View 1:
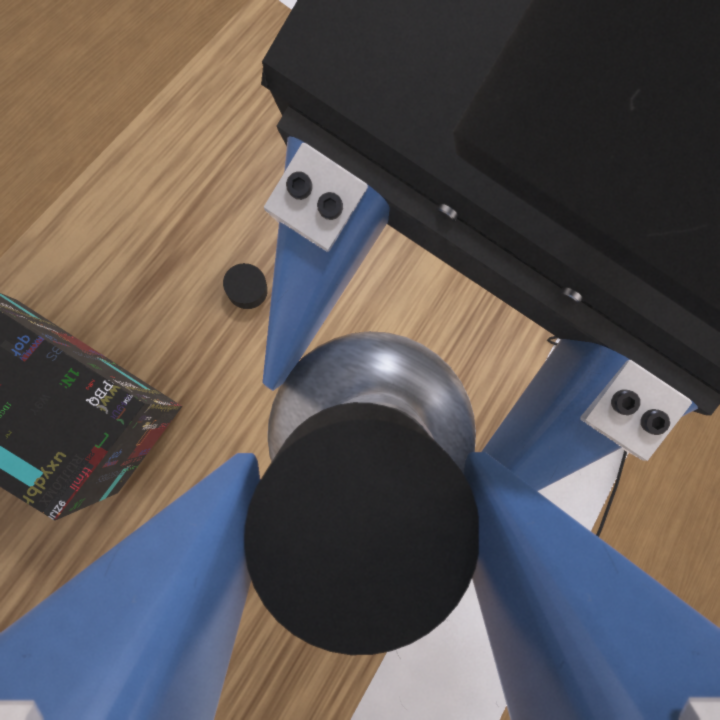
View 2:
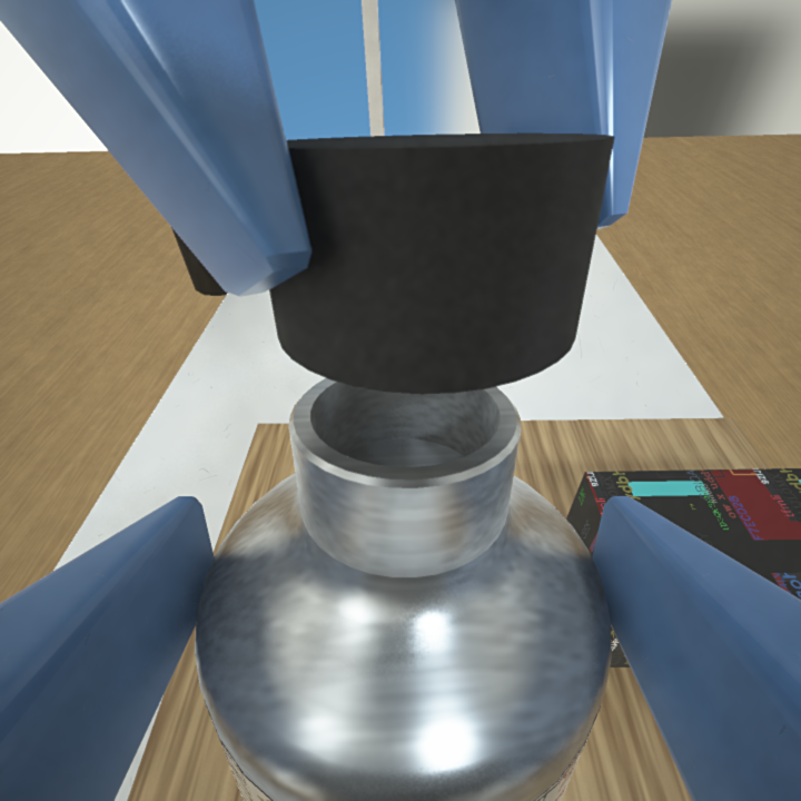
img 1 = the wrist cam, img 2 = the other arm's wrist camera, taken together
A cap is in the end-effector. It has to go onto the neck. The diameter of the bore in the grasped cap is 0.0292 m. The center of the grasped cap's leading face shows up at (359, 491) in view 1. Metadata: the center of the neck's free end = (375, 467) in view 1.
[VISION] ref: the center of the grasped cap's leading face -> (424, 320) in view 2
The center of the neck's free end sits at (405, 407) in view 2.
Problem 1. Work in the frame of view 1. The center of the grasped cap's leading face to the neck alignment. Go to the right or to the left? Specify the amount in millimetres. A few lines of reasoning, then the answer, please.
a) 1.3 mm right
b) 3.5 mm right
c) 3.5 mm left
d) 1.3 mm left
Leading end at (359, 491), neck at (375, 467)
Gap along the axis ≈ 10.0 mm
Pushed straight on, it lands at (359, 473)
Its miss has a component of 16.4 px to the left
Scale that way ≈ 4.75 px/mm
Offset = 16.4 / 4.75 = 3.5 mm
=> b
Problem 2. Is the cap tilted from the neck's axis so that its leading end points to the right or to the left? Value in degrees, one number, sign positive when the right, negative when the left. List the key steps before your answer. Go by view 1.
Leading end at (359, 491)
10 mm back along its center line: (361, 513)
If it were straight, that would be at (358, 513)
The difference has a component of 2.7 px to the right
At about 6.23 px/mm, that's 2.7 / 6.23 = 0.4 mm
Its back end leans asin(0.4 / 10) = 2° that way, so its leading end points to the left
=> -2
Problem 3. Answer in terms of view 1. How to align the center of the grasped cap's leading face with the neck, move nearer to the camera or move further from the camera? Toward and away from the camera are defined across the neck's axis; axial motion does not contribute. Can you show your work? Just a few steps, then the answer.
View 1: leading end at (359, 491), neck at (375, 467)
View 2: leading end at (424, 320), neck at (405, 407)
Let g be the gap along the axis, d the offset away from view 1's camera, and s the offset to the right in view 1
s ≈ -3.4 mm
In view 1 it looks 3.8 mm out along the axis: 0.3 g + 0.95 d + 0.06 s = 3.8
In view 2 it looks 10.1 mm out along the axis: 0.86 g + 0.42 d - 0.31 s = 10.1
Solving: g = 10.0 mm, d = 1.1 mm
=> nearer
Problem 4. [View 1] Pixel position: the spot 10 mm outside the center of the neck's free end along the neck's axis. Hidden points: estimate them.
(377, 484)
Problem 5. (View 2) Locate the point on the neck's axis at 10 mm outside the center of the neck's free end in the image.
(405, 330)
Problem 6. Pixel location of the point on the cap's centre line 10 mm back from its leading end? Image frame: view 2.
(424, 231)
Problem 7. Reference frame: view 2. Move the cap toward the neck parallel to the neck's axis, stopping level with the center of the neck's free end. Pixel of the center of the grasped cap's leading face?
(422, 396)
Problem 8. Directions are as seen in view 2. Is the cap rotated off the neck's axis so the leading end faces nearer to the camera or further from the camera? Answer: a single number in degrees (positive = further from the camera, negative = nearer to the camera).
2
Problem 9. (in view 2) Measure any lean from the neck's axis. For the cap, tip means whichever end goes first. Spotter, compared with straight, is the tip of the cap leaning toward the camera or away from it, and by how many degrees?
Away from the camera, 2°
